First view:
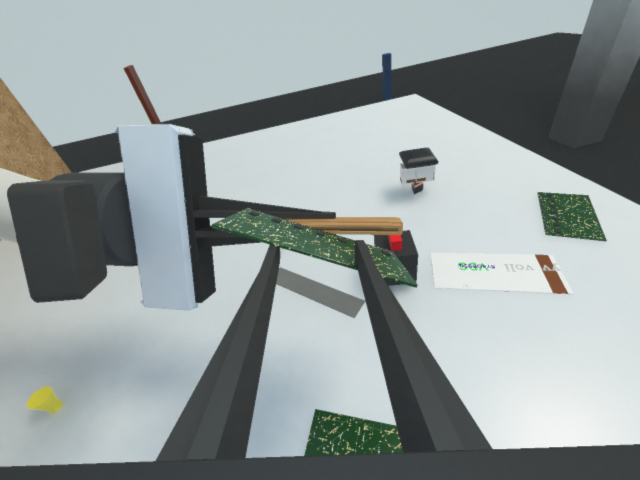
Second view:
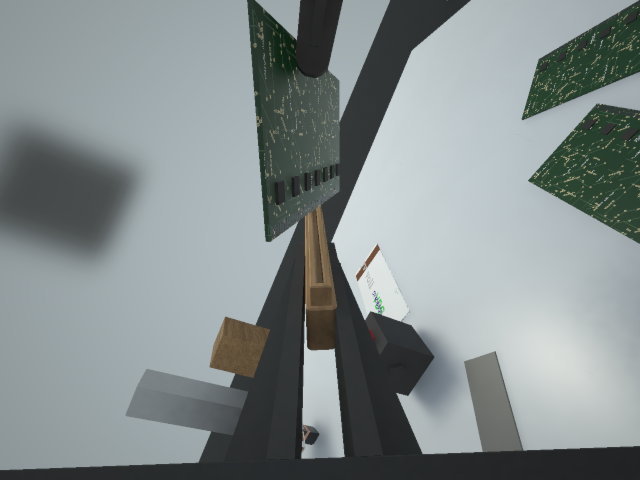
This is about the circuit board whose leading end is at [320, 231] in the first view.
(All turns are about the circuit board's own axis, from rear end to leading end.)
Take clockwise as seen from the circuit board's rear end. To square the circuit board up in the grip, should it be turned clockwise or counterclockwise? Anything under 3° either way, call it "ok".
Counterclockwise

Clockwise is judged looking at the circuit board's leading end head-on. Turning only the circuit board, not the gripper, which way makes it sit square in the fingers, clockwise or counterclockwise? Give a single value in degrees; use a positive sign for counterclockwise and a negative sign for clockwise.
-18

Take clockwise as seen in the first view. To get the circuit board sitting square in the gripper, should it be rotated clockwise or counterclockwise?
Counterclockwise

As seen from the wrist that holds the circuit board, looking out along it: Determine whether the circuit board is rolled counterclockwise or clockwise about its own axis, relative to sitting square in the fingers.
Clockwise

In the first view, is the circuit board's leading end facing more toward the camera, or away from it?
Away
